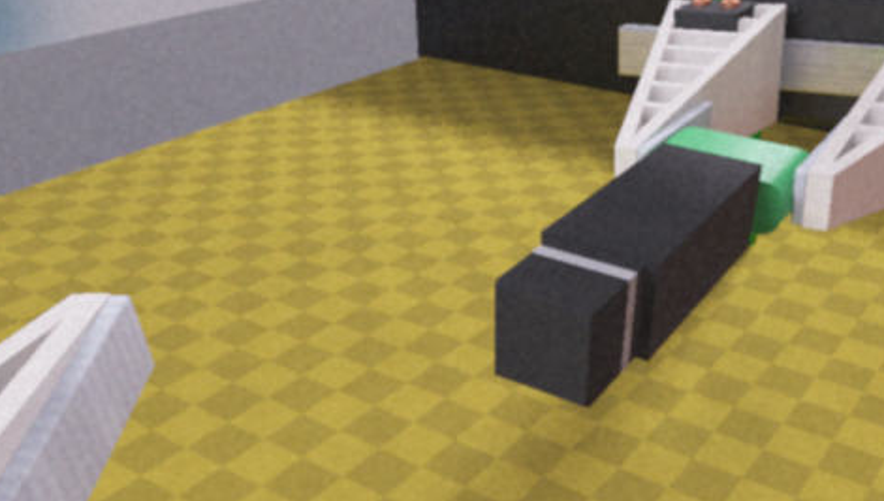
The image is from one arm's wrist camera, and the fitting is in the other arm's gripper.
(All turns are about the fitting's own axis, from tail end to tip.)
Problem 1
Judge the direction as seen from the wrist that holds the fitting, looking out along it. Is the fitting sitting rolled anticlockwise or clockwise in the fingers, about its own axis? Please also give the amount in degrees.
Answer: anticlockwise, 5°
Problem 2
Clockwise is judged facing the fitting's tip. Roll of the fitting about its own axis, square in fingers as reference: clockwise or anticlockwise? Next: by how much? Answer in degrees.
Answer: clockwise, 5°
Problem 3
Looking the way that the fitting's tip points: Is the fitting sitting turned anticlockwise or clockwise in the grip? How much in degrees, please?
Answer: anticlockwise, 5°
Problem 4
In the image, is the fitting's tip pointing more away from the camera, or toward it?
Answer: toward
